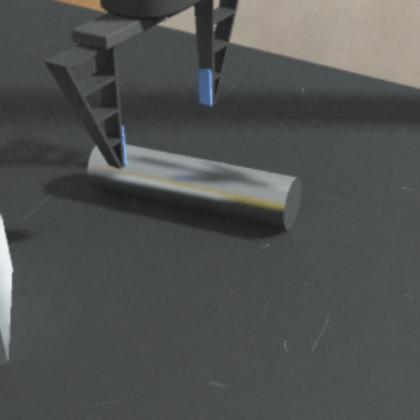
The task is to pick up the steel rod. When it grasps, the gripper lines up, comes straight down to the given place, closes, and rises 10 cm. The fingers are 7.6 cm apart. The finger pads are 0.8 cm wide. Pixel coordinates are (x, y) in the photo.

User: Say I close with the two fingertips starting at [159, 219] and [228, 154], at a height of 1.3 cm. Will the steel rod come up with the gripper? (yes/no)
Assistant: yes
